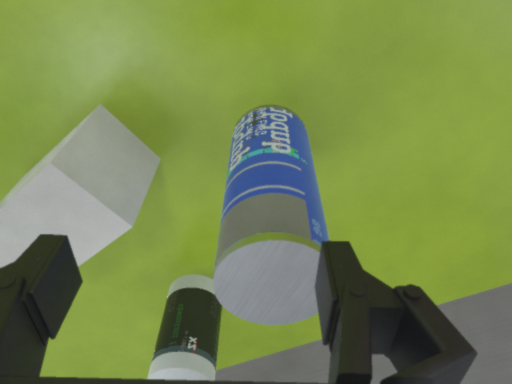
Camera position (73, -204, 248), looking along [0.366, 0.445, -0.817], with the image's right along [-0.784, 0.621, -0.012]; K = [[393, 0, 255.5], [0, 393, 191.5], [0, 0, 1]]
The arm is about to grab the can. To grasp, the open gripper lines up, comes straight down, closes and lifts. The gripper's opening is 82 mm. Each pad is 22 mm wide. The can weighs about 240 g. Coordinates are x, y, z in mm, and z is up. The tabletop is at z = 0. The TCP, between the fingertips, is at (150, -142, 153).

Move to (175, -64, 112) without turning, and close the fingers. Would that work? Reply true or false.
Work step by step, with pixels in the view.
Open fingertips: (195, 308) and (348, 311)
Their height above the table: 112 mm
Way in: clear.
Between the pads: nothing. They close 6 mm to the side of it.
Answer: false

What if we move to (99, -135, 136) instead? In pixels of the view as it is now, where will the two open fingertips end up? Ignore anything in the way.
(206, 171) and (450, 176)

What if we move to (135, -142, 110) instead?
(138, 169) and (336, 173)

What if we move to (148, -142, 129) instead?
(102, 213) and (314, 218)

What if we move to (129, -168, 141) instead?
(64, 158) and (324, 164)
